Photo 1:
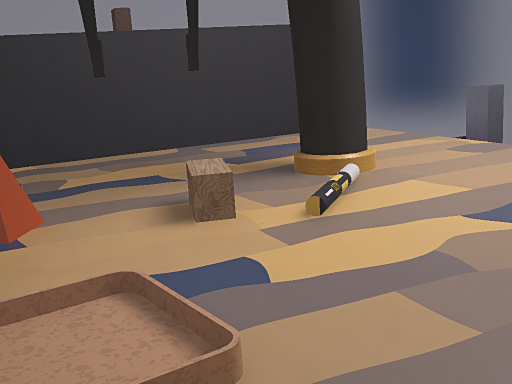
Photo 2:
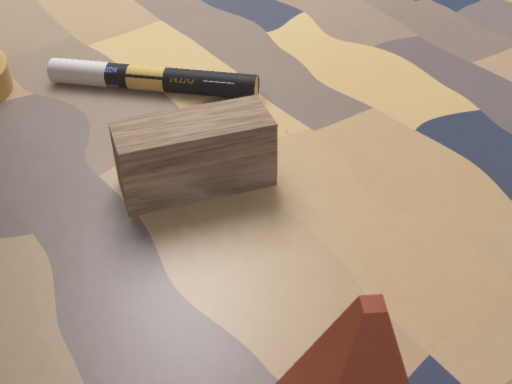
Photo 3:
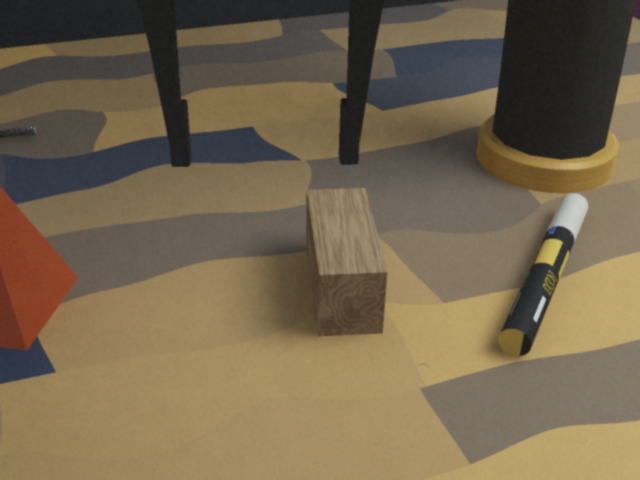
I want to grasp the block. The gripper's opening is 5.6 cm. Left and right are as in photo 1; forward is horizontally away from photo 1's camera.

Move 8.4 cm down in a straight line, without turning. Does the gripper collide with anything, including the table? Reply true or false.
false
